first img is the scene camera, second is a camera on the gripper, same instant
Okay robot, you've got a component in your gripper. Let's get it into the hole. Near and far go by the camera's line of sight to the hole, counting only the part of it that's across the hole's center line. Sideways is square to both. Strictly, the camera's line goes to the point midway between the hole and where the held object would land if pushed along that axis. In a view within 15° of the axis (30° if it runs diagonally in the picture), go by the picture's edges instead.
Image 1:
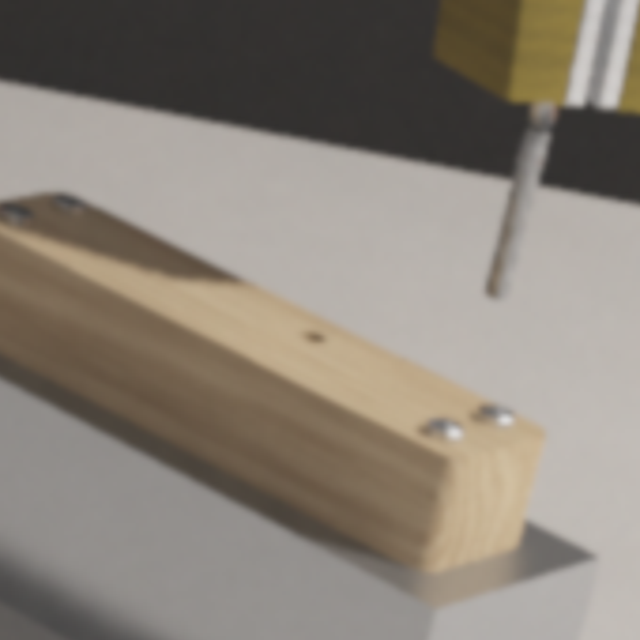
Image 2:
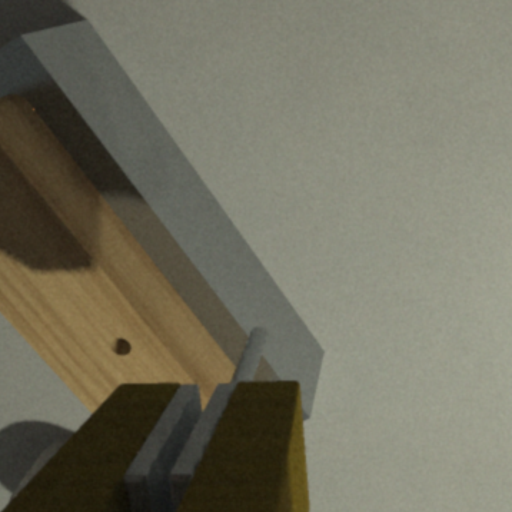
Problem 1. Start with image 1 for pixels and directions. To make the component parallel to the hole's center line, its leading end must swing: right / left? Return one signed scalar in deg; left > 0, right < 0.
0.0

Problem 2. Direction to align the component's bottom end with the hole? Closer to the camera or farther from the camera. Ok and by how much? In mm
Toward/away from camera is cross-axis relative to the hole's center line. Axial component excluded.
closer, 18.0 mm

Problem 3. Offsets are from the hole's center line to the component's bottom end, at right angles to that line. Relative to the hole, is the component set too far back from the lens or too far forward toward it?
Too far back from the lens, 18.0 mm.

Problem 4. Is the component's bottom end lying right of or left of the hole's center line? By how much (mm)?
right, 20.7 mm

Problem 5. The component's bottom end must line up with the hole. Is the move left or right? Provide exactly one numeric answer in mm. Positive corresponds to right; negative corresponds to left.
-20.7

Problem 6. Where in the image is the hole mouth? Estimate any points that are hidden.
x=311, y=336

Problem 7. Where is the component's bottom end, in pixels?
x=495, y=296

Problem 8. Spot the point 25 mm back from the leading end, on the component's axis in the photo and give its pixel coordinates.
x=543, y=109

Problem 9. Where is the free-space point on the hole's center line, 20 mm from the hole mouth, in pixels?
x=349, y=183

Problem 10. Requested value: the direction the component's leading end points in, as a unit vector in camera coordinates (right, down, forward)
[-0.23, 0.95, 0.22]

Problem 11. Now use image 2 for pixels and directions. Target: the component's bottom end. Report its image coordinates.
x=259, y=333

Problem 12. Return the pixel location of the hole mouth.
x=120, y=346

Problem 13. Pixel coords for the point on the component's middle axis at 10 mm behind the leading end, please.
x=246, y=366

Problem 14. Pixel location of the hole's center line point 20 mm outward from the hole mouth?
x=70, y=417

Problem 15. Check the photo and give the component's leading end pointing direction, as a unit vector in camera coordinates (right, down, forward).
[0.00, -0.39, 0.92]

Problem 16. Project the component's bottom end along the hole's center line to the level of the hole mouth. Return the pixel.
x=265, y=319

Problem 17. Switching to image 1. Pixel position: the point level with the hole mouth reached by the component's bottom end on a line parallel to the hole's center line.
x=486, y=332
